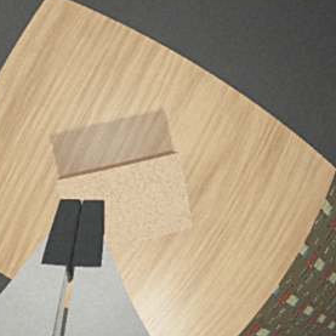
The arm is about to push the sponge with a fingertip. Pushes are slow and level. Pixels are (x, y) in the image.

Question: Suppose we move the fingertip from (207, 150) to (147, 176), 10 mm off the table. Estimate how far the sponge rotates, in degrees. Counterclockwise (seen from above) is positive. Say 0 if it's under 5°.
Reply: 7
